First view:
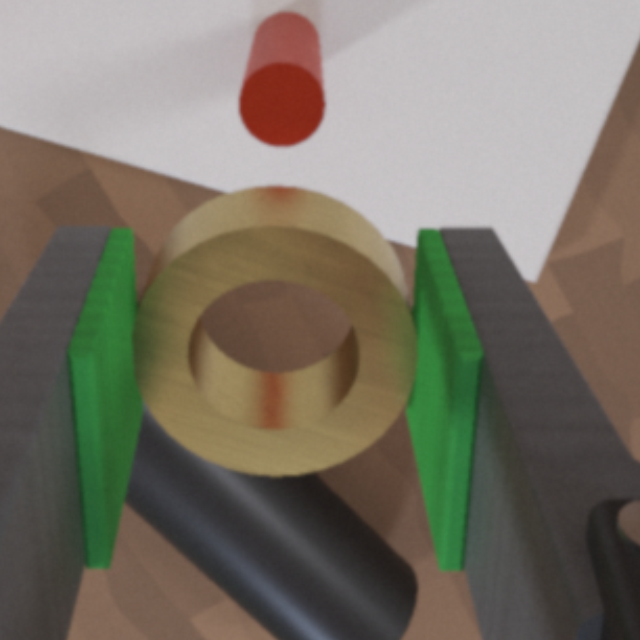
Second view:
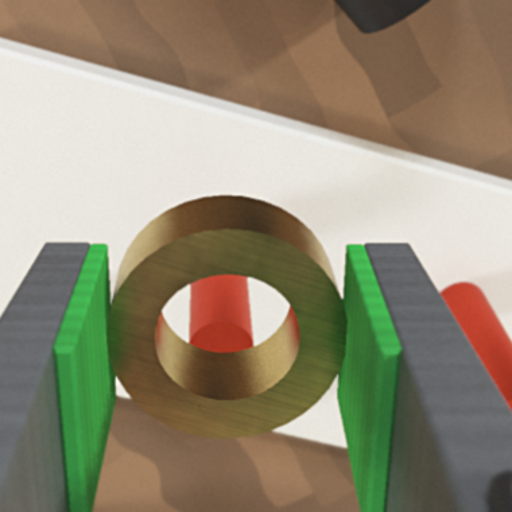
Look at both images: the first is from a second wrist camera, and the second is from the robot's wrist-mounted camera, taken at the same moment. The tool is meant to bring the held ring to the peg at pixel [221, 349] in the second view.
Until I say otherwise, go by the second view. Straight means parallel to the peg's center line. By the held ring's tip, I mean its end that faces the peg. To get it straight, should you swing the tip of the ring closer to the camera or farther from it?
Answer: closer
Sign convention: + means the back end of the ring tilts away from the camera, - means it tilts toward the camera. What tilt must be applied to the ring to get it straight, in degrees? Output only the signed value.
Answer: +2
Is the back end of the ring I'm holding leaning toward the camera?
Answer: Yes.
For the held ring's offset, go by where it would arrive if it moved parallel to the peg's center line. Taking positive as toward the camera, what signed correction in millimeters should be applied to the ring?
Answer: -19.5 mm
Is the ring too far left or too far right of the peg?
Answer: right
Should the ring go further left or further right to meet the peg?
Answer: left
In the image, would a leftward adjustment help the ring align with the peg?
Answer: Yes
